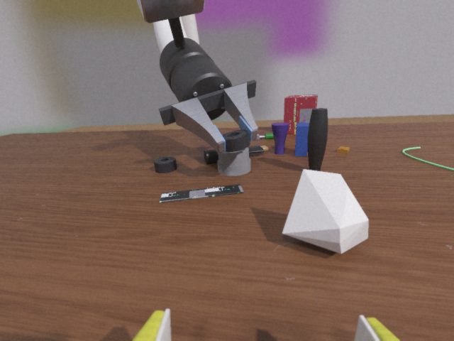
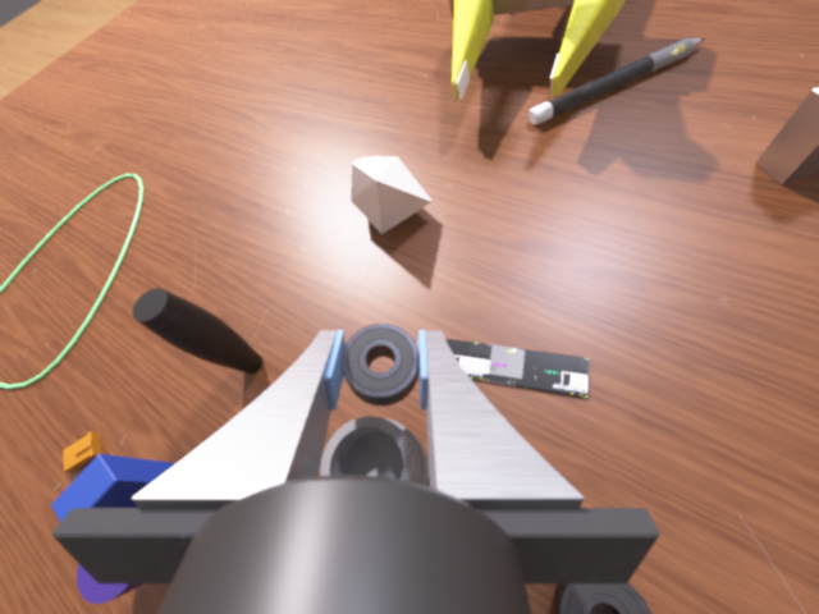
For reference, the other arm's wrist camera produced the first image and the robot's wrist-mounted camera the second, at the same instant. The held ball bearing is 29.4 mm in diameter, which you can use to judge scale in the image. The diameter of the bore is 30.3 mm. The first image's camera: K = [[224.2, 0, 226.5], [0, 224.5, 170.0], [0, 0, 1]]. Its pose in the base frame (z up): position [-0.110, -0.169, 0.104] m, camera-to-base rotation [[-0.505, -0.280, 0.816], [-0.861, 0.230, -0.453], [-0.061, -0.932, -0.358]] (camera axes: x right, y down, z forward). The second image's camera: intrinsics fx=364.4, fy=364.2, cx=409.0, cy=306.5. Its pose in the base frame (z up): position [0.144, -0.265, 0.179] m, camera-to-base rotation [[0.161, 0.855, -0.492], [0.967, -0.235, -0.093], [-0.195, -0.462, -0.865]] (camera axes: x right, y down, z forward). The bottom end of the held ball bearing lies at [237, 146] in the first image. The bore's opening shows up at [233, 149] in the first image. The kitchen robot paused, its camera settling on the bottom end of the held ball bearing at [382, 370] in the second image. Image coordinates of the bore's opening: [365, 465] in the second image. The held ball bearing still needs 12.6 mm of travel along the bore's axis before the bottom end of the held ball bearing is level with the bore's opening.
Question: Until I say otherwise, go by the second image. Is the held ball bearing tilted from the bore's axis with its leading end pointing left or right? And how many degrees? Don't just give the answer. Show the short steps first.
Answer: Leading end at [382, 370]
10 mm back along its center line: [381, 361]
If it were straight, that would be at [376, 361]
The difference has a component of 4.9 px right
At about 2.52 px/mm, that's 4.9 / 2.52 = 1.9 mm
Its back end leans asin(1.9 / 10) = 11° that way, so its leading end points left
Final answer: 11° left
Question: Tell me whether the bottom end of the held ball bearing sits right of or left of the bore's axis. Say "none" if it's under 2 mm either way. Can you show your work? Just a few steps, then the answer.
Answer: Leading end at [382, 370], bore at [365, 465]
Gap along the axis ≈ 12.6 mm
Pushed straight in, it lands at [390, 378]
Its miss has a component of 21.1 px right
Scale that way ≈ 2.31 px/mm
Offset = 21.1 / 2.31 = 9.1 mm
Final answer: Right
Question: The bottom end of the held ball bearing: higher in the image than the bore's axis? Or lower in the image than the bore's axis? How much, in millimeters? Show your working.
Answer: Leading end at [382, 370], bore at [365, 465]
Gap along the axis ≈ 12.6 mm
Pushed straight in, it lands at [390, 378]
Its miss has a component of 85.7 px up in the image
Scale that way ≈ 2.46 px/mm
Offset = 85.7 / 2.46 = 34.8 mm
Final answer: 34.8 mm higher
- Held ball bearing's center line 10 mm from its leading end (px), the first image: [235, 137]
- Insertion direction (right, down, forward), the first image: [0.06, 0.93, 0.36]
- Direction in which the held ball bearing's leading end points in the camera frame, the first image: [0.24, 0.88, 0.41]
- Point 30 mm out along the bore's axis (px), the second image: [338, 457]
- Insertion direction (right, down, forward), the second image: [0.20, 0.46, 0.87]
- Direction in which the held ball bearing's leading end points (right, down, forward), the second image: [0.00, 0.46, 0.89]
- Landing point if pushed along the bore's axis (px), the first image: [237, 157]
